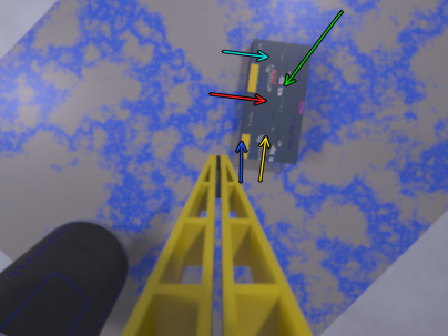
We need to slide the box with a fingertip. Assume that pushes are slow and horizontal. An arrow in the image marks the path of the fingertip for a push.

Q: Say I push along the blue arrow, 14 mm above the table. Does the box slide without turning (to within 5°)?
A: No.
